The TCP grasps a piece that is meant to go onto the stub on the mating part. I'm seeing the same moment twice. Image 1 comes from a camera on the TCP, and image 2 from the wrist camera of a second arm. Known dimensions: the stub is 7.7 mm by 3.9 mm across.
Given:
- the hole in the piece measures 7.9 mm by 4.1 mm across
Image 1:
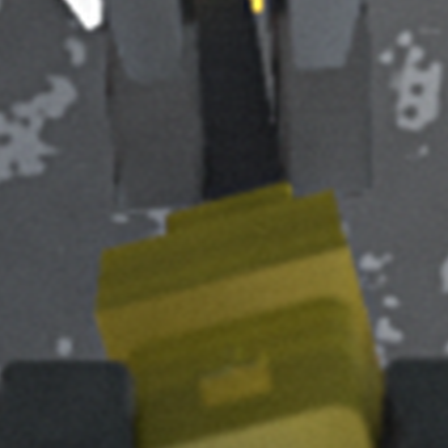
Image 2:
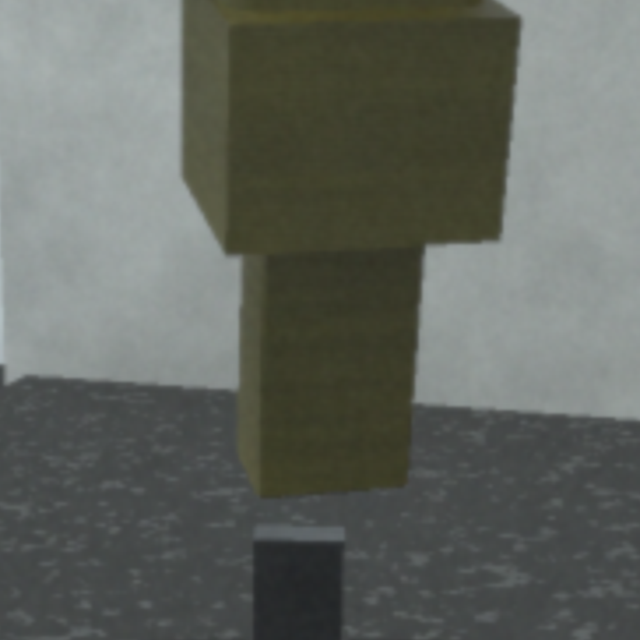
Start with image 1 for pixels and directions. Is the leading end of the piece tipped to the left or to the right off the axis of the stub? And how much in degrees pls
0 degrees
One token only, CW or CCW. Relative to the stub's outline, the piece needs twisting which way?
CW
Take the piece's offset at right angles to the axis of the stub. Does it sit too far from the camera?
No.
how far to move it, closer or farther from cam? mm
farther, 3.7 mm
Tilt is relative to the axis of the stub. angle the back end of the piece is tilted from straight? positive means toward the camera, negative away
+11°
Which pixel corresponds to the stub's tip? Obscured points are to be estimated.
(251, 237)
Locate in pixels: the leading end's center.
(237, 239)
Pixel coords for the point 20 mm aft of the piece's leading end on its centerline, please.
(244, 307)
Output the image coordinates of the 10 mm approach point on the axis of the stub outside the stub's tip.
(257, 286)
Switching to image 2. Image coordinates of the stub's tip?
(299, 533)
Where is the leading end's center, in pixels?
(320, 470)
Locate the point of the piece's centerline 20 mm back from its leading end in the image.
(331, 239)
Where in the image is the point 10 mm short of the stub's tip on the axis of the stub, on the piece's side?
(301, 419)
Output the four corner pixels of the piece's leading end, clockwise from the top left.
(235, 451), (379, 441), (409, 489), (257, 501)
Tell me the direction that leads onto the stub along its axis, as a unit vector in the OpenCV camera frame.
[-0.01, 0.96, 0.28]
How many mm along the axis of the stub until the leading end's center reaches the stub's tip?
6.6 mm
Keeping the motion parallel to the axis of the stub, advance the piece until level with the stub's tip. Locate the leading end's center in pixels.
(319, 546)
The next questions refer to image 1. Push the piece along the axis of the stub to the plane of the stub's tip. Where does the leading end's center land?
(234, 207)
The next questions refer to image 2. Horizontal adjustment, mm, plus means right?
-1.7 mm
